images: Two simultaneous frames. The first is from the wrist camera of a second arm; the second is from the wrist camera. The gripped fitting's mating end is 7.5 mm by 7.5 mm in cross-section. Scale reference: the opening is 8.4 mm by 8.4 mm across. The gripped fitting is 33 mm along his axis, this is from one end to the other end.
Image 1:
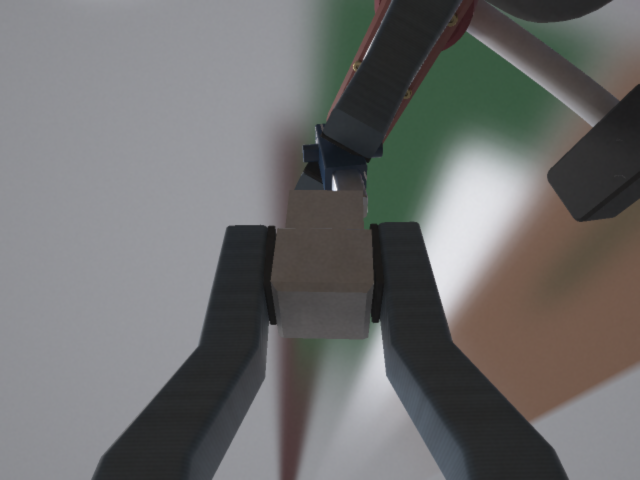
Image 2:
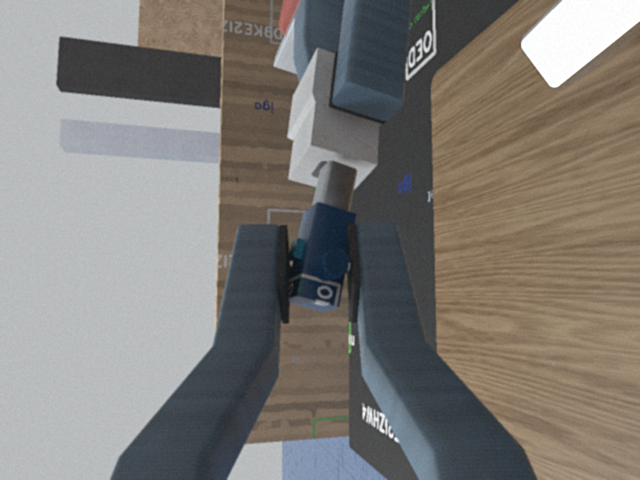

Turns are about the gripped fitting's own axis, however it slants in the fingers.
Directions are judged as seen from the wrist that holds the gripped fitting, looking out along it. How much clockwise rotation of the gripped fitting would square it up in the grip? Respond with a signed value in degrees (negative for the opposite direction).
-19.6

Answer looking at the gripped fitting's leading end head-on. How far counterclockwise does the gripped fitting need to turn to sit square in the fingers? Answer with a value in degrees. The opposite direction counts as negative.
-19.6

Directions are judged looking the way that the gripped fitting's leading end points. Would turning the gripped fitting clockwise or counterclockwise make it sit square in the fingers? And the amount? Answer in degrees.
19.6° counterclockwise
